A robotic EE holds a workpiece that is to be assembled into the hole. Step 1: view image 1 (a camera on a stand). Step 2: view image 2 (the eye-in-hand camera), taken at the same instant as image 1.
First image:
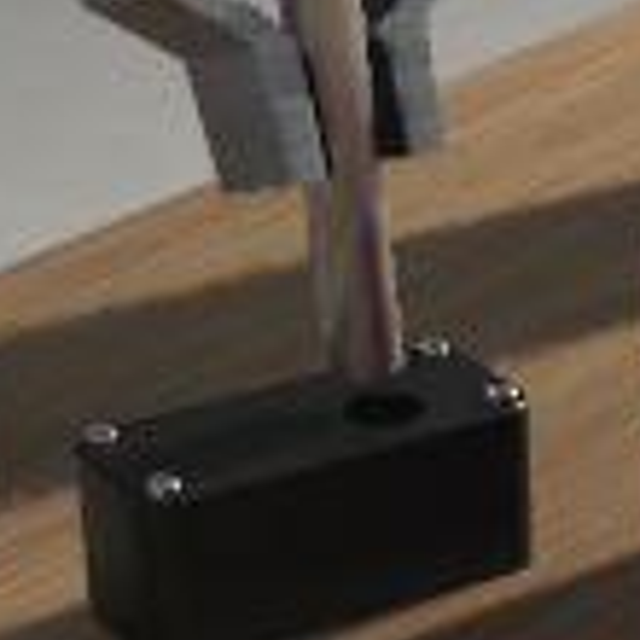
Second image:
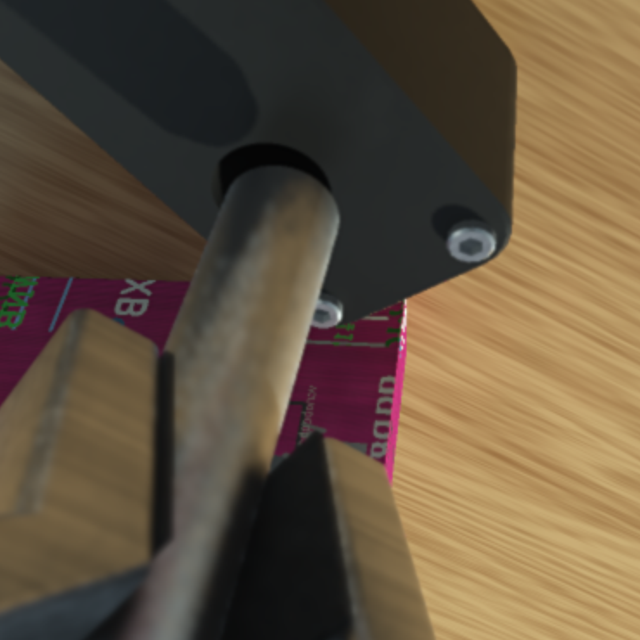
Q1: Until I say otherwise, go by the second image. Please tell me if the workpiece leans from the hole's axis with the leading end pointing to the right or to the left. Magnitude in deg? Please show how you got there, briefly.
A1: Leading end at [284, 205]
50 mm back along its center line: [161, 560]
If it were straight, that would be at [196, 579]
The difference has a component of 37.7 px to the left
At about 11.13 px/mm, that's 37.7 / 11.13 = 3.4 mm
Its tail end leans asin(3.4 / 50) = 4° that way, so its leading end points to the right
Answer: 4° right

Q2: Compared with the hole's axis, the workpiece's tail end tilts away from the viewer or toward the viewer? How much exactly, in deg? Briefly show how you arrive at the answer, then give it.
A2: Leading end at [284, 205]
50 mm back along its center line: [161, 560]
If it were straight, that would be at [196, 579]
The difference has a component of 8.8 px toward the viewer
At about 4.69 px/mm, that's 8.8 / 4.69 = 1.9 mm
Its tail end leans asin(1.9 / 50) = 2° that way, so its leading end points away from the viewer
Answer: 2° toward

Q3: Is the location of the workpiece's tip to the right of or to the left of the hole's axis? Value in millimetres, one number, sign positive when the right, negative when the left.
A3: 2.0

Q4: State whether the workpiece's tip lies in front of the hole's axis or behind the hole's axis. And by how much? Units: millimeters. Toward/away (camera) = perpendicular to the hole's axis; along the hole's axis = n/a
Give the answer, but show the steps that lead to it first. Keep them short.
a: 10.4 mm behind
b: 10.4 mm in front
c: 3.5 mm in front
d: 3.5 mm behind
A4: The second image: leading end at [284, 205], hole at [270, 192]
The first image: leading end at [366, 374], hole at [381, 409]
Let g be the gap along the axis, d the offset away from the second image's camera, and s the offset to the right in the second image
s ≈ 2.0 mm
In the second image it looks 1.1 mm out along the axis: 0.67 g + 0.74 d - 0.01 s = 1.1
In the first image it looks 6.3 mm out along the axis: 0.91 g - 0.16 d + 0.37 s = 6.3
Solving: g = 5.5 mm, d = -3.5 mm
Answer: c
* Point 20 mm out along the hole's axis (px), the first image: [376, 305]
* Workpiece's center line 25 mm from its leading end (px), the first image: [350, 247]
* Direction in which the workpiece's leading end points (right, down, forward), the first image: [0.05, 0.85, 0.53]
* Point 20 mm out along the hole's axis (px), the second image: [241, 308]
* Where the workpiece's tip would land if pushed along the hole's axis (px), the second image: [291, 175]
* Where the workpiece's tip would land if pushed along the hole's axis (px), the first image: [368, 402]
